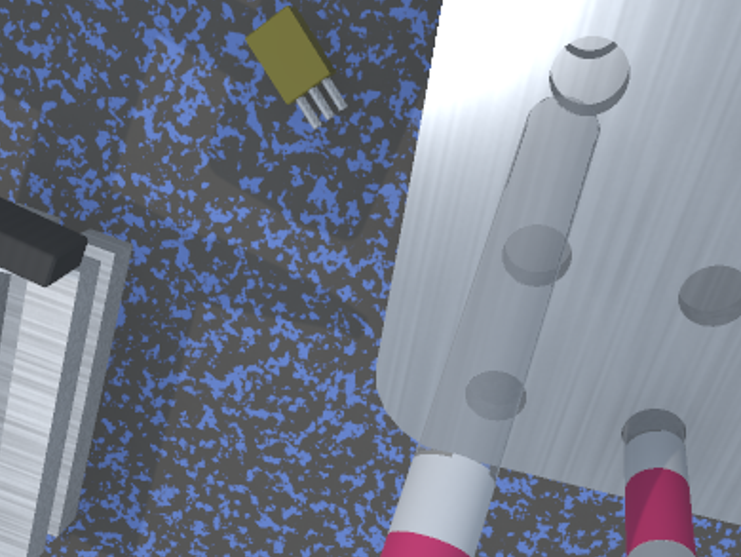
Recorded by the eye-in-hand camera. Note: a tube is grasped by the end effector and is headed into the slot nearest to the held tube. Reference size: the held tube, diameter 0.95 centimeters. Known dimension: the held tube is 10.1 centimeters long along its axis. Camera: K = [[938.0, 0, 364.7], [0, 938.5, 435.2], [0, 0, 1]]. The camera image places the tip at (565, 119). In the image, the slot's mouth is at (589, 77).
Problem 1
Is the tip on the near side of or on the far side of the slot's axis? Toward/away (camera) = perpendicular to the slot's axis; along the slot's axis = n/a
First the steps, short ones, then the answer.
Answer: Tip at (565, 119), slot at (589, 77)
Gap along the axis ≈ 6.0 mm
Pushed straight in, it lands at (566, 104)
Its miss has a component of 27.2 px to the far side
Scale that way ≈ 7.62 px/mm
Offset = 27.2 / 7.62 = 3.6 mm
Answer: Far side

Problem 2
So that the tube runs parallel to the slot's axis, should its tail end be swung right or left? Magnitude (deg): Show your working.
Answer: Tip at (565, 119)
50 mm back along its center line: (455, 465)
If it were straight, that would be at (544, 320)
The difference has a component of 88.1 px left
At about 10.02 px/mm, that's 88.1 / 10.02 = 8.8 mm
Its tail end leans asin(8.8 / 50) = 10° that way, so its tip points right
Answer: 10 deg right

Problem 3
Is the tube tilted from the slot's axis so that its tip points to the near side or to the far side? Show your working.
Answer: Tip at (565, 119)
50 mm back along its center line: (455, 465)
If it were straight, that would be at (544, 320)
The difference has a component of 188.9 px to the far side
At about 8.05 px/mm, that's 188.9 / 8.05 = 23.5 mm
Its tail end leans asin(23.5 / 50) = 28° that way, so its tip points to the near side
Answer: Near side
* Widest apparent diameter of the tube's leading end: 66 px
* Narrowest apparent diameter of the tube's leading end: 46 px
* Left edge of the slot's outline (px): (549, 77)
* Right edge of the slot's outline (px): (629, 77)
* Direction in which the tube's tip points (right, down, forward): [0.32, -0.89, 0.34]
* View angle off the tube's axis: 49 deg
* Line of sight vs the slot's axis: 18 deg
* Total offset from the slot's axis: 4.5 mm
